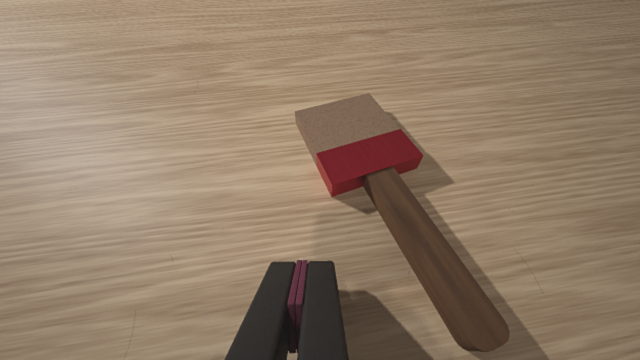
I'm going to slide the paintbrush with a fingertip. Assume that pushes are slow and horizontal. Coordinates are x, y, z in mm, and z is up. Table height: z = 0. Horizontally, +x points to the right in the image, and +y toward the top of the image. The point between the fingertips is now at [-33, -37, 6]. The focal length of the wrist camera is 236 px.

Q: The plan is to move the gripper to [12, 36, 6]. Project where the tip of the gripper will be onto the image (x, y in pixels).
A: [377, 158]

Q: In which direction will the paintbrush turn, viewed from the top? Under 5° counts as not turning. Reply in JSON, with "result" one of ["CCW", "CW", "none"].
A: {"result": "none"}
